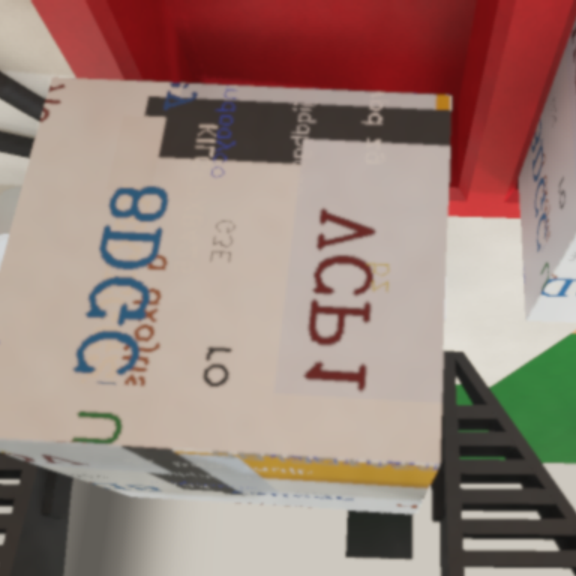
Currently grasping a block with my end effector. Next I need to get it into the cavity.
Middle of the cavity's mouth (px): [310, 97]
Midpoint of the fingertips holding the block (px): [257, 354]
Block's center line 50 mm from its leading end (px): [244, 477]
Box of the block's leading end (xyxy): [52, 76, 451, 273]
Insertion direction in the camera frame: [0.03, -0.95, 0.32]
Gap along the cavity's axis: 12.9 mm
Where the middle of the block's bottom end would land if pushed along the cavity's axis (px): [285, 136]
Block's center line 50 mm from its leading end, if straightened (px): [255, 478]

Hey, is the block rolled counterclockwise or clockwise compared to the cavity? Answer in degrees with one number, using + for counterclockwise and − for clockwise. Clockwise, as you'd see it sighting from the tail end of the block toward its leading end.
1

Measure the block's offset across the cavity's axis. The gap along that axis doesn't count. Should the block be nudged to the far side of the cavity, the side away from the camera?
No

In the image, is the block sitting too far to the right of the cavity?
No

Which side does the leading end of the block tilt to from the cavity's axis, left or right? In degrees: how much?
Right, 2°

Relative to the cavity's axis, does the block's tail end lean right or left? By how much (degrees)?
Left, 2°
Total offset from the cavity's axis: 11.8 mm
